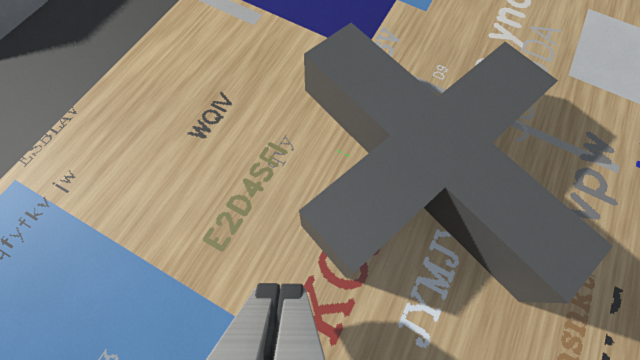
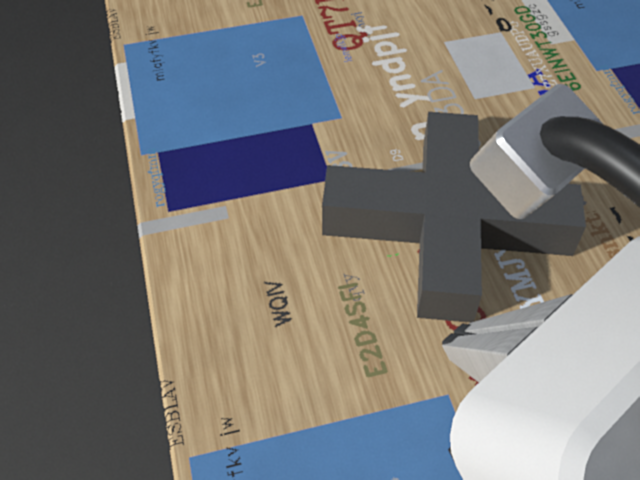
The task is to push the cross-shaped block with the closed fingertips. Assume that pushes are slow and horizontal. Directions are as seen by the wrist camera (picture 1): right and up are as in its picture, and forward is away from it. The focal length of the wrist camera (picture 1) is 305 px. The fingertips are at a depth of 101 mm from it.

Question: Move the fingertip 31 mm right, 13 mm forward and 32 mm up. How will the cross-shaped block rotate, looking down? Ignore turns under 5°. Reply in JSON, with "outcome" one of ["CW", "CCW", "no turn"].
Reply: {"outcome": "no turn"}

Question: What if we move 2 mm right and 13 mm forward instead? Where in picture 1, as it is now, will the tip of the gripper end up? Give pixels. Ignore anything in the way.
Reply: [290, 281]

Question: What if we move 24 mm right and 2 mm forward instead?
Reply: [353, 292]
